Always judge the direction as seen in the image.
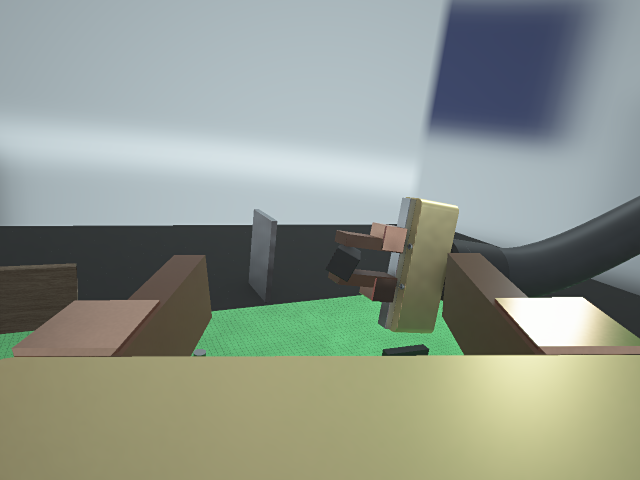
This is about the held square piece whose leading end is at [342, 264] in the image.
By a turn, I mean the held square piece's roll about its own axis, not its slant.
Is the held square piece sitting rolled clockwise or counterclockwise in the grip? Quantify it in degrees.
Clockwise, 19 degrees
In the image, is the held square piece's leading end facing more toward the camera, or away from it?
Toward
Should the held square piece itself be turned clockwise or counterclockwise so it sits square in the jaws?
Counterclockwise
